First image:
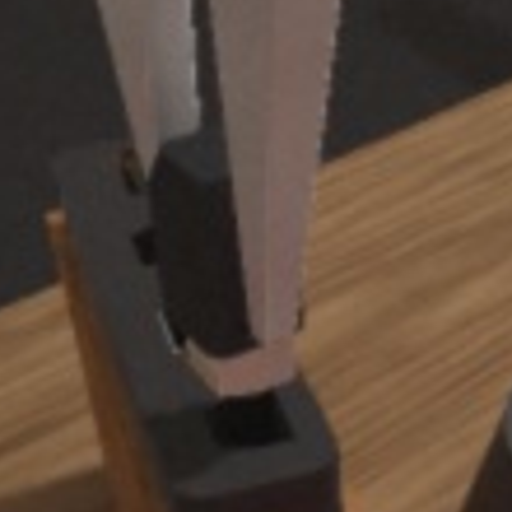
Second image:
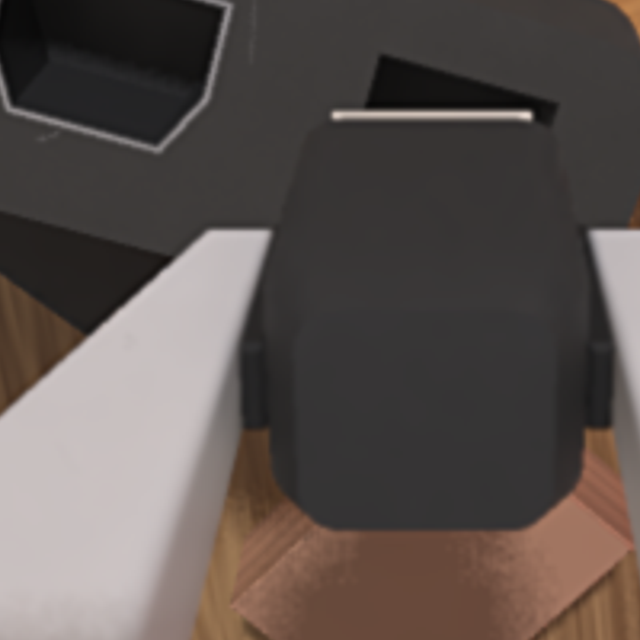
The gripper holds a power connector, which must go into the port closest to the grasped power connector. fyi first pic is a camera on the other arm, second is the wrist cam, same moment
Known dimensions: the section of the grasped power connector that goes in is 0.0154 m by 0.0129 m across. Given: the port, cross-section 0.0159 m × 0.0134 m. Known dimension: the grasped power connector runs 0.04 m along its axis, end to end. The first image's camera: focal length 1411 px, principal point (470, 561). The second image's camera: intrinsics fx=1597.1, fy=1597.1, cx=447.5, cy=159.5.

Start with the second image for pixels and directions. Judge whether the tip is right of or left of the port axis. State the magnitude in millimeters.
Left, 1.2 mm
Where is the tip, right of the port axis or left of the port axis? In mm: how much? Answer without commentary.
Left, 1.2 mm
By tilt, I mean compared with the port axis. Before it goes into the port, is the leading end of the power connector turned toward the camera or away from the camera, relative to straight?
away
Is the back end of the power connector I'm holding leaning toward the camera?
Yes.
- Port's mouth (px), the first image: (247, 420)
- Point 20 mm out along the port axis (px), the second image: (446, 240)
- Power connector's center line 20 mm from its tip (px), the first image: (229, 266)
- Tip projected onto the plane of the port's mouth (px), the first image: (245, 416)
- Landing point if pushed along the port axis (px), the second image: (434, 145)
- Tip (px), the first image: (238, 368)
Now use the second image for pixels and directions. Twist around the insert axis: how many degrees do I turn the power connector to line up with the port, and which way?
16.3°, clockwise
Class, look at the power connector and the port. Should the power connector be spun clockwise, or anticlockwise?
clockwise
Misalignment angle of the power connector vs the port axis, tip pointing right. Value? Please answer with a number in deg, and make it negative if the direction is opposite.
-0.4
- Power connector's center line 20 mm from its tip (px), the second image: (429, 285)
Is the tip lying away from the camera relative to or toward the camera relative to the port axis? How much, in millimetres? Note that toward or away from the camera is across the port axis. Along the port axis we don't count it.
Toward, 0.3 mm
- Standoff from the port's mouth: 10.3 mm
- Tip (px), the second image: (432, 188)
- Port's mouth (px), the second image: (448, 149)
